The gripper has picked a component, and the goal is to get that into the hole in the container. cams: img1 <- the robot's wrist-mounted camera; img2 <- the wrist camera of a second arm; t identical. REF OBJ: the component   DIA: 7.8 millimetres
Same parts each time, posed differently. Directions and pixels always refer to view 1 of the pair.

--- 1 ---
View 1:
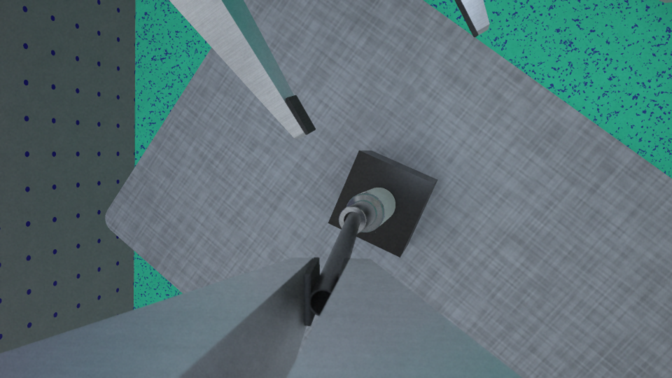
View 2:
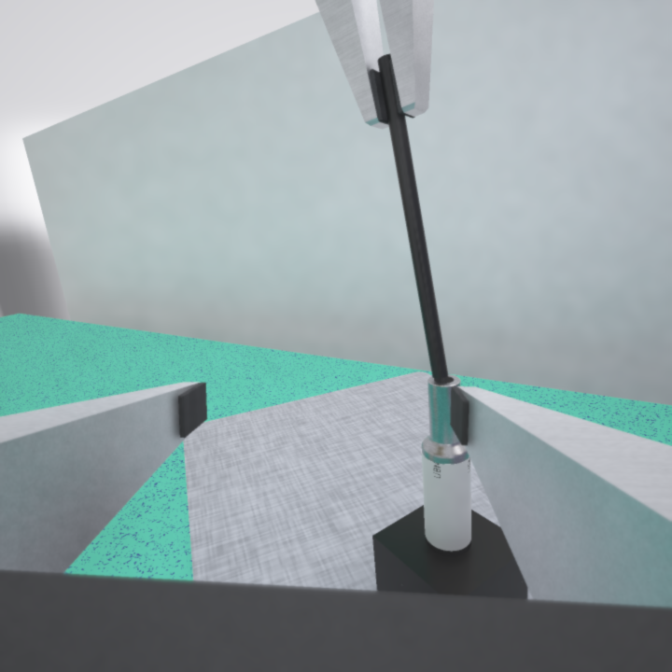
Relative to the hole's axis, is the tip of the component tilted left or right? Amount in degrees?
Left, 9°
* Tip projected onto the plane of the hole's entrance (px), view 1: [354, 218]
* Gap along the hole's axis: 2.1 mm

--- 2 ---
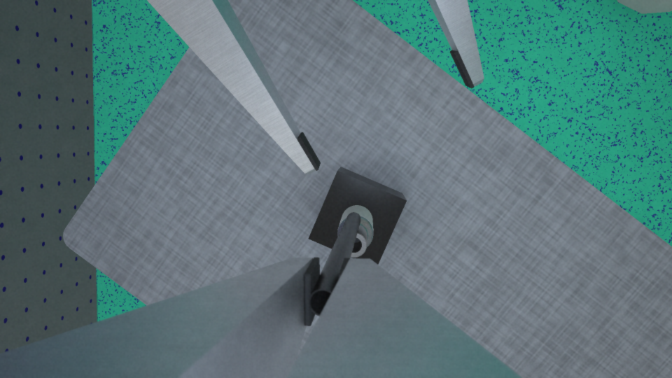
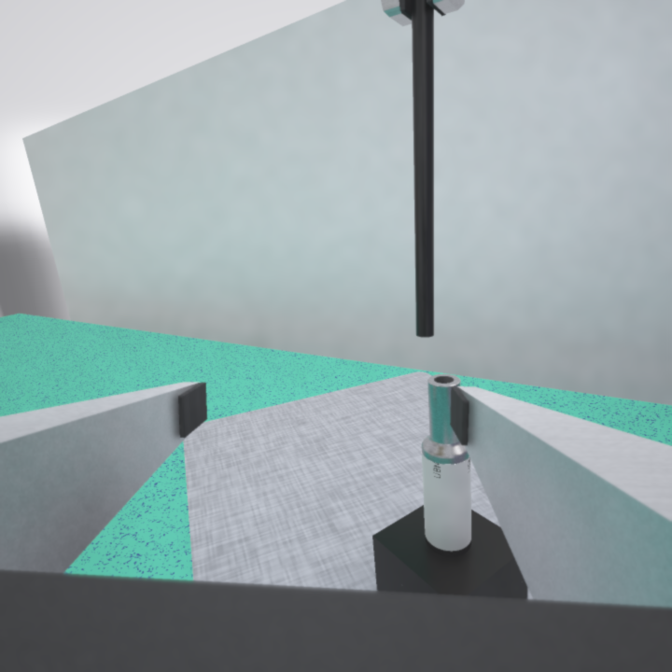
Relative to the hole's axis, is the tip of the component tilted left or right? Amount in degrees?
Right, 2°
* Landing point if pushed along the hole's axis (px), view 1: [355, 211]
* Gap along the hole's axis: 28.9 mm
